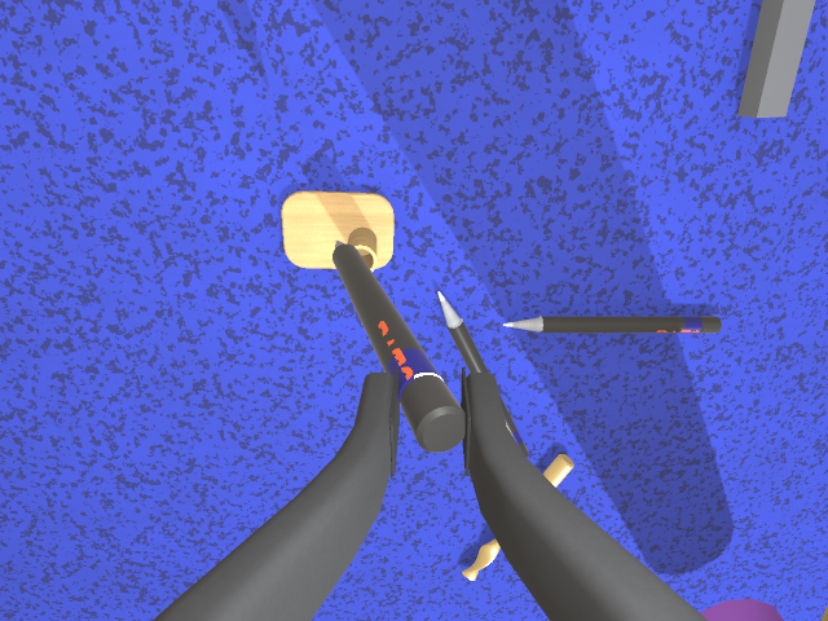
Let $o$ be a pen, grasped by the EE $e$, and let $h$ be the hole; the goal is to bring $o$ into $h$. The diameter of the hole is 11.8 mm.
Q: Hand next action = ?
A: Swing the pen's tail end 12.0° to the left and 3.8° further from the camera, pivoting on its leading end. Move the pen 12 mm to the right and 14 mm further from the camera. Then guide it straight in.
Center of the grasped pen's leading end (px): (337, 241)
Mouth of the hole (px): (360, 261)
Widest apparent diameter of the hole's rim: 25 px
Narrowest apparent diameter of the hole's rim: 23 px
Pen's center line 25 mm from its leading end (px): (346, 258)
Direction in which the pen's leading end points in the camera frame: [-0.31, -0.39, 0.87]
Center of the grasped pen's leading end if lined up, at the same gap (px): (359, 276)
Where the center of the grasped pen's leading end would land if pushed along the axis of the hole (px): (340, 228)
